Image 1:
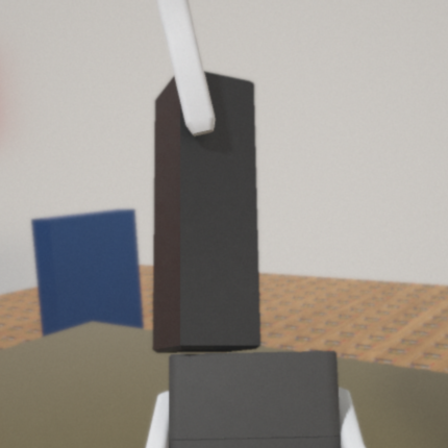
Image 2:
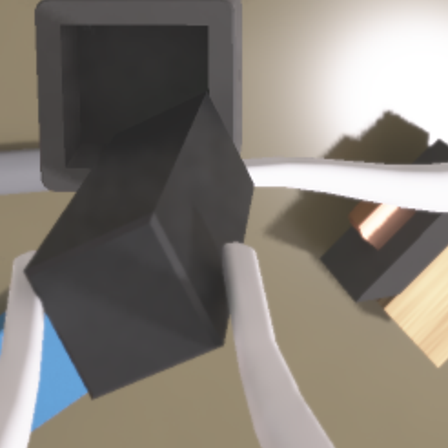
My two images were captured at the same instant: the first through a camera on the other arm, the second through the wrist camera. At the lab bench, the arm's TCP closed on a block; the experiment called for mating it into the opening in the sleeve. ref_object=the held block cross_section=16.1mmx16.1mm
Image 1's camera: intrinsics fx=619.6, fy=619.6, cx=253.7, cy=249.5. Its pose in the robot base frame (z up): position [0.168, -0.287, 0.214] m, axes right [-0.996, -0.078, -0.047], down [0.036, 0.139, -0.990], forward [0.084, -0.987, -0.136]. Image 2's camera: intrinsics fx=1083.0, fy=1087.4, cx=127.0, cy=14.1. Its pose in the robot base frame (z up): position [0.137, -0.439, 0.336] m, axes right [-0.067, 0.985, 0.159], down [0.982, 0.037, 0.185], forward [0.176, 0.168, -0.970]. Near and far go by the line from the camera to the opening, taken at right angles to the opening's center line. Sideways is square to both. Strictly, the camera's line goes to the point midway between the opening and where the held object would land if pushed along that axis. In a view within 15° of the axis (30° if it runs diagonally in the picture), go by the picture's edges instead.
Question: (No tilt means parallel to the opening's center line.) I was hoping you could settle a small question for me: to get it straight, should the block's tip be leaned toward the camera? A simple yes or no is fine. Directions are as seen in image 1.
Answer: No
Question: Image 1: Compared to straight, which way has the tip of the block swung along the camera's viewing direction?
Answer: Toward the camera
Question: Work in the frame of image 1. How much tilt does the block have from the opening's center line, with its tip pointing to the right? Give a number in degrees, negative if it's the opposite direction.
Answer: 0
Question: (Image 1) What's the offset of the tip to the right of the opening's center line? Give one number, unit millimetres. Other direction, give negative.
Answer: -9.5
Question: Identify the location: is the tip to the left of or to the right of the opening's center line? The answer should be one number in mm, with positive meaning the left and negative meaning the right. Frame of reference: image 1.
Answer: 9.5
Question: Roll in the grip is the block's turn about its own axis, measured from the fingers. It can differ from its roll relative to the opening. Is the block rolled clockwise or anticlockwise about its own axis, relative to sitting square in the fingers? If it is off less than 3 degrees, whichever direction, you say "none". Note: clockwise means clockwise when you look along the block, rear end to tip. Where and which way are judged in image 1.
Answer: Anticlockwise
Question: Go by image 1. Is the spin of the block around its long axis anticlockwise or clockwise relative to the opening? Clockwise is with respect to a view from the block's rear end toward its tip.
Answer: Anticlockwise
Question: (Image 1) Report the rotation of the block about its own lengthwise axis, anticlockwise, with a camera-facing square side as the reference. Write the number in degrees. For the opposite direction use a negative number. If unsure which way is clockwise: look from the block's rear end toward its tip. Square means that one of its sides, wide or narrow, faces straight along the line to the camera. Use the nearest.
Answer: 22
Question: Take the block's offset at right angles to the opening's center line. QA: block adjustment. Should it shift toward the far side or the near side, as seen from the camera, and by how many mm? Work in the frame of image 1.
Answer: Far side, 7.3 mm
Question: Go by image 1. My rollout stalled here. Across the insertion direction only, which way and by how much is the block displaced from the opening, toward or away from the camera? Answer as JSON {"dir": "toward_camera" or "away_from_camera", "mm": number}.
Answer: {"dir": "toward_camera", "mm": 7.3}
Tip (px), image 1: (205, 351)
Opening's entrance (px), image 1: (252, 352)
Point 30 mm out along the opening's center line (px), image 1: (250, 210)
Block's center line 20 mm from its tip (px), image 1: (204, 249)
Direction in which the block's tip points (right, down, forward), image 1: [0.02, 0.98, -0.20]
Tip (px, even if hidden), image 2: (184, 157)
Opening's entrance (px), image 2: (135, 98)
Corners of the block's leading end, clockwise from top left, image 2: (121, 135), (205, 96), (248, 180), (165, 218)
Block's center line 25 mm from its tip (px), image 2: (161, 213)
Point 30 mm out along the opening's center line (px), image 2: (102, 154)
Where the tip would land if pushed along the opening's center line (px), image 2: (185, 157)
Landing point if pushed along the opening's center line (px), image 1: (205, 353)
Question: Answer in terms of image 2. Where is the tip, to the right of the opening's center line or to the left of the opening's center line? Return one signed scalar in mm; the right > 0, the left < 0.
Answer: 10.7
